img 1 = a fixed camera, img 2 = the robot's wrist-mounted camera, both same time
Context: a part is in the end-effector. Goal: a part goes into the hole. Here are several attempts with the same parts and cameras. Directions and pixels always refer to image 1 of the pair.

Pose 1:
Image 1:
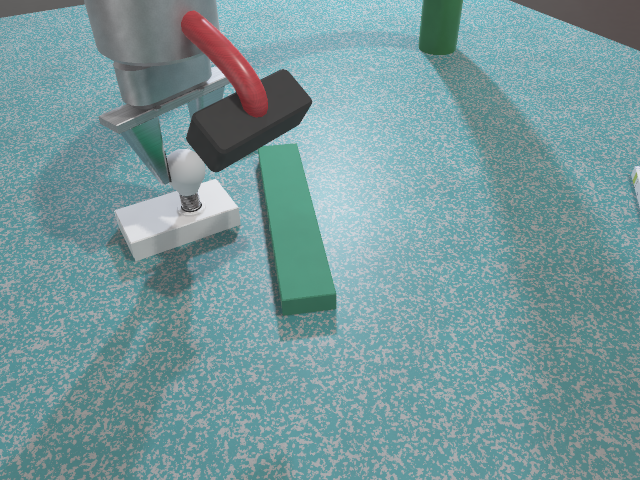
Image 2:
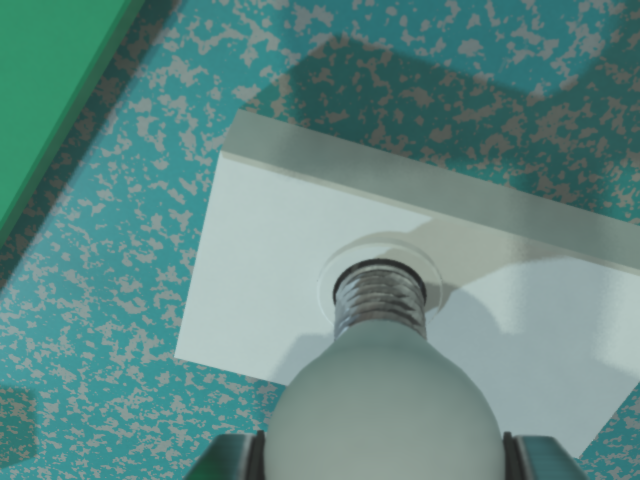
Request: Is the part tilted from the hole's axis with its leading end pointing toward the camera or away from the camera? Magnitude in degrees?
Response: 0°
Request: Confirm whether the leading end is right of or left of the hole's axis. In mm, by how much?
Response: 0.0 mm
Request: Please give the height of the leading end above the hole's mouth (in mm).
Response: 0.1 mm

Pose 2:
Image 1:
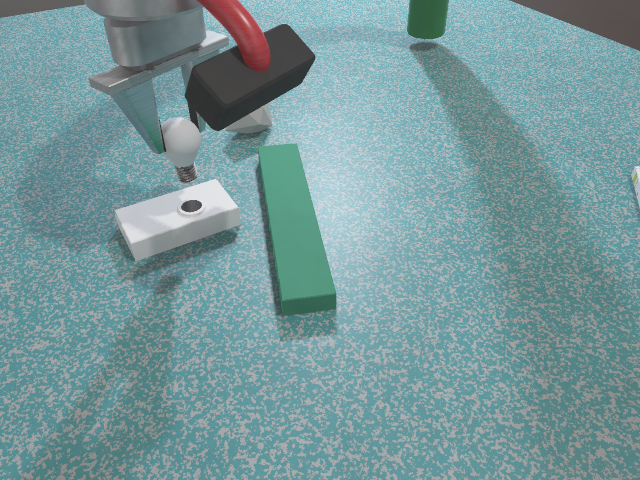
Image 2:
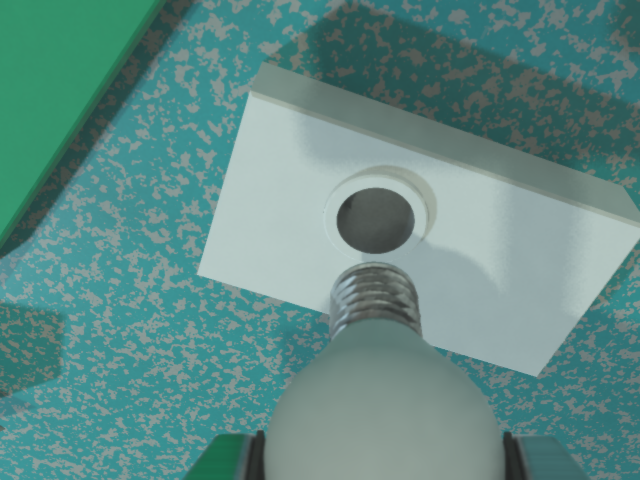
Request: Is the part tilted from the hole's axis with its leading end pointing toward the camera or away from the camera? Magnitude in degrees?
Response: 0°
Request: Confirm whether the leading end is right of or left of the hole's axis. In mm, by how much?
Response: right, 1.4 mm
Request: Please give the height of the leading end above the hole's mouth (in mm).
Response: 24.7 mm

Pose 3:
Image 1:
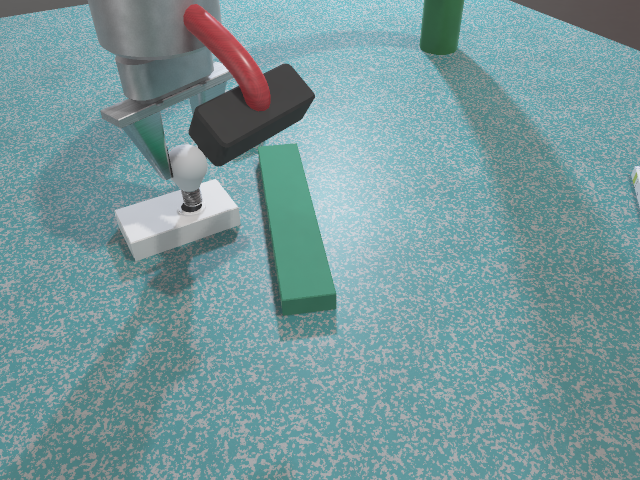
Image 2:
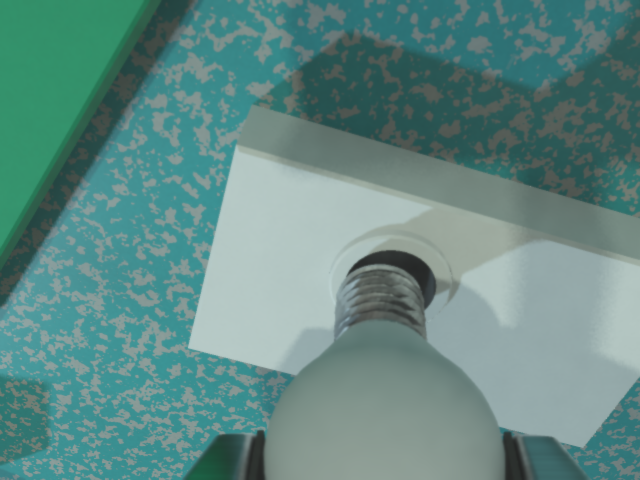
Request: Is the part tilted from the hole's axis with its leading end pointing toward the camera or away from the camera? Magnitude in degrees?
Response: 0°
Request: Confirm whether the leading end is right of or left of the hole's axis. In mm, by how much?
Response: right, 1.8 mm
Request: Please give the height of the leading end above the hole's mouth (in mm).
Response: 3.1 mm

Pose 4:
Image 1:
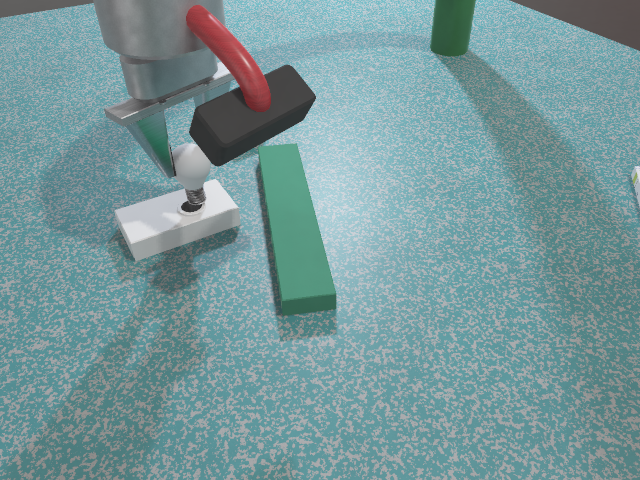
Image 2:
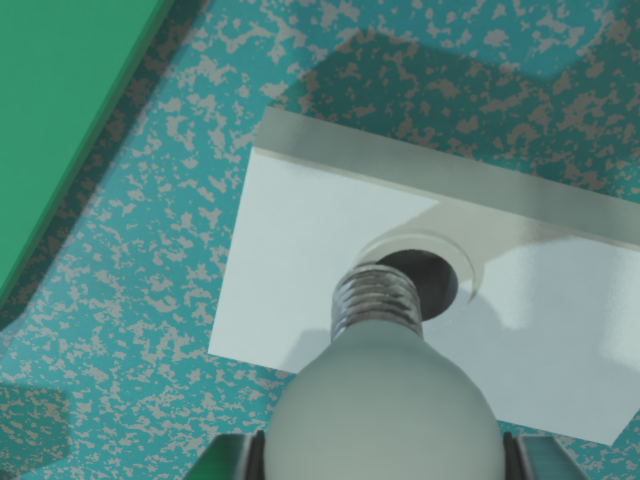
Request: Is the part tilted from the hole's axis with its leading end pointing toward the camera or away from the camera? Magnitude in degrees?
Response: away, 1°
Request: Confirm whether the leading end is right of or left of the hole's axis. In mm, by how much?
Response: right, 4.8 mm
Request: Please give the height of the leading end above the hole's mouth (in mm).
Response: 2.1 mm
